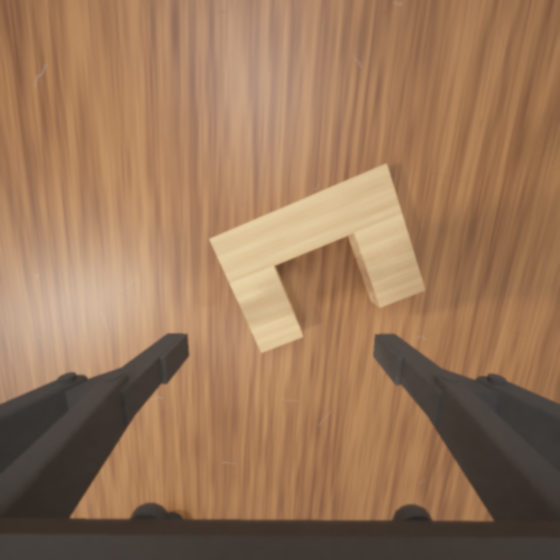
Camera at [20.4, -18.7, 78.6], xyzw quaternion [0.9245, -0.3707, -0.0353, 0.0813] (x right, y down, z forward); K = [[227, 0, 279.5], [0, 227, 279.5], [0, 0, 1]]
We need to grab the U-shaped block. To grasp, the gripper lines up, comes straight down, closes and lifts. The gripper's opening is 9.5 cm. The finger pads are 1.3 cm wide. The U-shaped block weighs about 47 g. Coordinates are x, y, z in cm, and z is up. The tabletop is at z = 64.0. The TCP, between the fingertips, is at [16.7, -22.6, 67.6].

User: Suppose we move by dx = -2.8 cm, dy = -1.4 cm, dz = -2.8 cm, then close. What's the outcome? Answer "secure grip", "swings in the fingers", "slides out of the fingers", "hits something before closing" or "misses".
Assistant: misses
